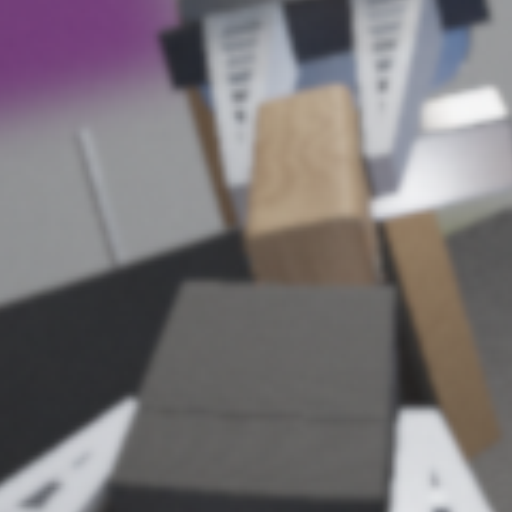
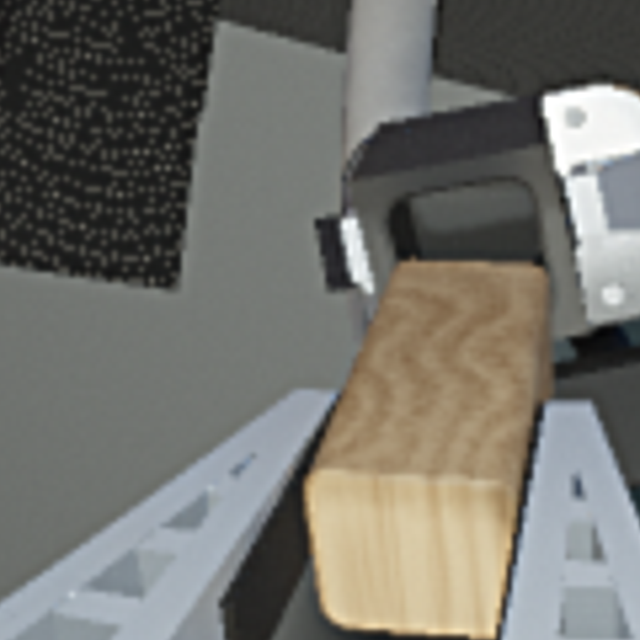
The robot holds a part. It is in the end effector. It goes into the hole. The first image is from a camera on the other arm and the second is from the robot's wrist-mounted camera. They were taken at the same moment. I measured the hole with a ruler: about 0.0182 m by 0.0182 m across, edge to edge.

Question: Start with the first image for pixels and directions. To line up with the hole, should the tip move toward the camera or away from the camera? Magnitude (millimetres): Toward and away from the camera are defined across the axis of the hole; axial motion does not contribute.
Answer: away, 1.7 mm
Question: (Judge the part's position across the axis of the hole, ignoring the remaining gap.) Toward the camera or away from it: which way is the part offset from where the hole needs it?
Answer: Toward
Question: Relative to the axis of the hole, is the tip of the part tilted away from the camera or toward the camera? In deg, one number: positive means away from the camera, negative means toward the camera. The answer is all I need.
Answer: +5
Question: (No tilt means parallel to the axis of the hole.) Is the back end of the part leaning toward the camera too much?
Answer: Yes
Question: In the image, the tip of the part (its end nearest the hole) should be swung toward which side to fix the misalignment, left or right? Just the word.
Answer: left
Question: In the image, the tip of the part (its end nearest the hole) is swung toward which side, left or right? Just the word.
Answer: right
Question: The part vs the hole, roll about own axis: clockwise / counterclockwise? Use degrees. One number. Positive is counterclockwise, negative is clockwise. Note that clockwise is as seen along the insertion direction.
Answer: -11
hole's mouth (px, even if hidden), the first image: [294, 368]
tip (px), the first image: [315, 272]
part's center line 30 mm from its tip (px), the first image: [312, 161]
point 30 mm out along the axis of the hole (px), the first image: [318, 247]
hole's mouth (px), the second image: [469, 259]
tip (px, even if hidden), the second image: [472, 330]
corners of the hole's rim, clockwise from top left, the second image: [381, 204], [526, 177], [556, 312], [415, 338]
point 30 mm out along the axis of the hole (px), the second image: [459, 352]
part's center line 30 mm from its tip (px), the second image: [432, 493]
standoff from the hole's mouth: 20.2 mm
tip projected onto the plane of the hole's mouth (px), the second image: [477, 270]
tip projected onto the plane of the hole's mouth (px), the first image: [299, 358]
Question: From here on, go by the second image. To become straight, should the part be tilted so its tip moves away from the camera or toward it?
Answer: It should be tilted so its tip moves away from the camera.
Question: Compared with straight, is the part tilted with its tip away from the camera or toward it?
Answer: It's tilted with its tip toward the camera.
